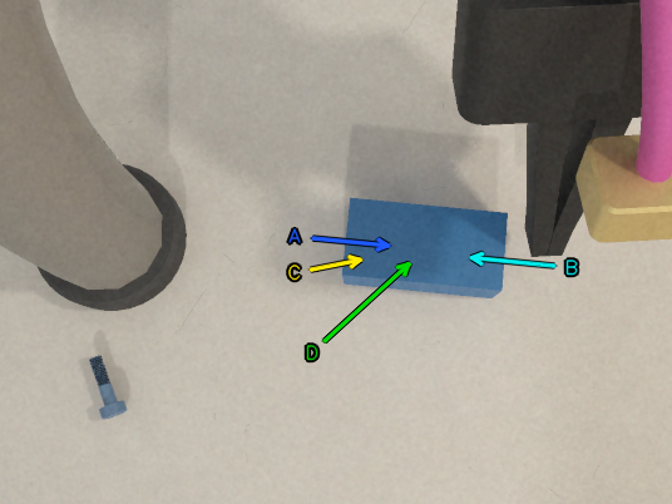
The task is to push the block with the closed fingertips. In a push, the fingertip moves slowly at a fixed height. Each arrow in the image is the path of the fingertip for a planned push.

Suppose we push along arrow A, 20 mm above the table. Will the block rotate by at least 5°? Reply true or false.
false
